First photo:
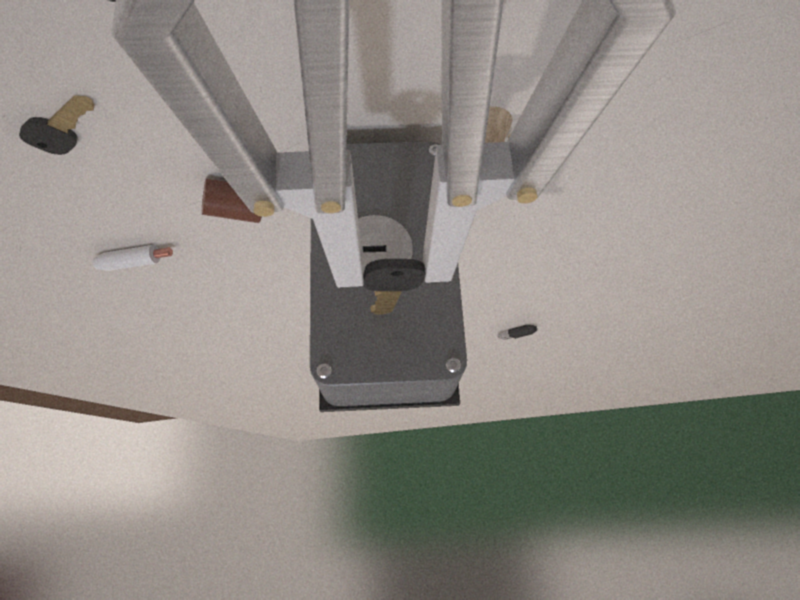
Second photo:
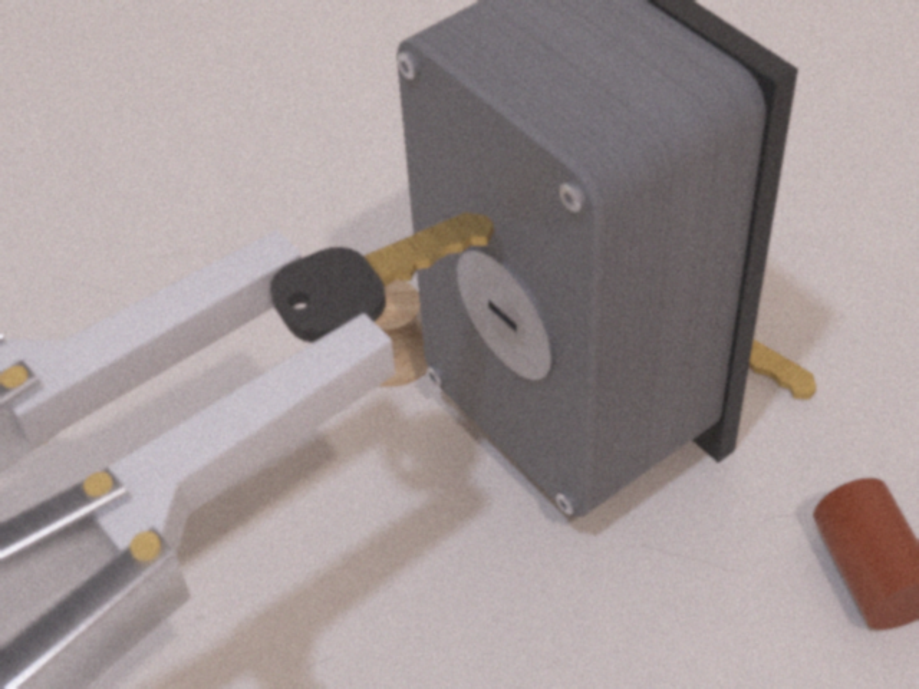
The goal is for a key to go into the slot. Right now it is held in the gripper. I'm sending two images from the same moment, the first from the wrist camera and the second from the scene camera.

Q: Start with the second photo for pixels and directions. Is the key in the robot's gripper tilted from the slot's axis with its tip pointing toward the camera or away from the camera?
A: Toward
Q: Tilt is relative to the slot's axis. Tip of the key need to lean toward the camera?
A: No
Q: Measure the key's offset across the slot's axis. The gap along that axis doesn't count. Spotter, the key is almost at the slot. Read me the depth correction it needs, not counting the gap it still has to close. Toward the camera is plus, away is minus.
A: -20.9 mm
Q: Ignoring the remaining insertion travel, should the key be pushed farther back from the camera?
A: Yes.
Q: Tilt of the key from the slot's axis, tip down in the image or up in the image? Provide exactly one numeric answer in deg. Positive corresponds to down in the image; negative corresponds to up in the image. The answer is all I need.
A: 7
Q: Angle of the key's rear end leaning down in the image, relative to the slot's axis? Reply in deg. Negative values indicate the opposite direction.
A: -7
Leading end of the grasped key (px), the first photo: (379, 311)
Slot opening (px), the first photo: (374, 248)
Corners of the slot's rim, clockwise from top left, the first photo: (362, 246), (386, 245), (386, 251), (362, 252)
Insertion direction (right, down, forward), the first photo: [-0.01, 0.35, 0.94]
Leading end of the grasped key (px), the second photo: (490, 224)
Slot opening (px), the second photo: (502, 316)
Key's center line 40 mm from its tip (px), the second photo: (301, 305)
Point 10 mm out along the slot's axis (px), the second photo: (464, 340)
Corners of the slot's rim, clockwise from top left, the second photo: (488, 298), (517, 324), (517, 334), (488, 307)
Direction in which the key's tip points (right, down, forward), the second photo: [0.87, -0.40, 0.29]
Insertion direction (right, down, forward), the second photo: [0.79, -0.49, 0.37]
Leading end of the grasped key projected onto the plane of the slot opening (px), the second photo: (496, 220)
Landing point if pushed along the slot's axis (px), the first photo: (379, 312)
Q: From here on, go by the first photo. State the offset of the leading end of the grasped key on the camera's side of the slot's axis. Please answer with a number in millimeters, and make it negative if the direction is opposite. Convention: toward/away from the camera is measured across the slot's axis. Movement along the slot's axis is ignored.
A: 26.7
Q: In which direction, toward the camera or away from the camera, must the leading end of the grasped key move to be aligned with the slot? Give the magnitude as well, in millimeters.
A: Away, 26.7 mm
